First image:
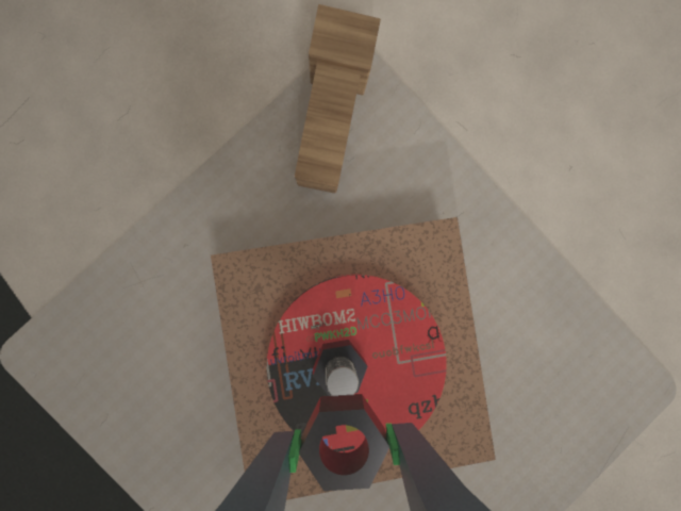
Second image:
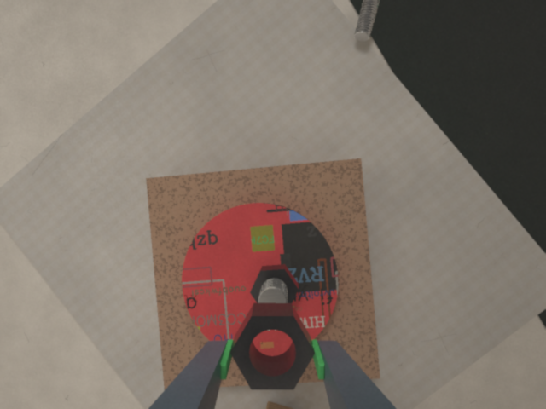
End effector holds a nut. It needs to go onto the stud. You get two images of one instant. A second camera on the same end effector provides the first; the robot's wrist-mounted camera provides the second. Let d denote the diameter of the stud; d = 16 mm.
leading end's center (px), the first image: (343, 430)
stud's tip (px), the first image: (342, 383)
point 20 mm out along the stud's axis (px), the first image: (345, 399)
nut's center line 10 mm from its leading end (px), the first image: (344, 444)
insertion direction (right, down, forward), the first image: [-0.05, 0.01, 1.00]
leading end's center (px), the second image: (272, 335)
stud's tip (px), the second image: (272, 301)
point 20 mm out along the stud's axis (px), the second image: (270, 315)
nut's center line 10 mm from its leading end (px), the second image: (272, 347)
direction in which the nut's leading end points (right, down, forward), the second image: [0.00, 0.00, 1.00]
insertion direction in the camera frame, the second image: [0.05, -0.01, 1.00]
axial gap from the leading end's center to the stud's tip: 43.8 mm
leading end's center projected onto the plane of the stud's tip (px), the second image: (276, 298)
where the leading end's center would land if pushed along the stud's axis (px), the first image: (337, 387)
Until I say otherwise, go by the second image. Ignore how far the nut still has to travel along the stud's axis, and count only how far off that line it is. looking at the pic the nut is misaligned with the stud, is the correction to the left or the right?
to the left
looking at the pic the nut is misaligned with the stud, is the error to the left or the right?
to the right
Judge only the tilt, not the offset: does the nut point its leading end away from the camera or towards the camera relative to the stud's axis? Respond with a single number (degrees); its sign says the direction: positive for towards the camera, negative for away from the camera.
-1
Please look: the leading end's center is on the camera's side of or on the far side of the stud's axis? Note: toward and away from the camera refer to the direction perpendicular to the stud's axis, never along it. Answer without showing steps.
camera's side
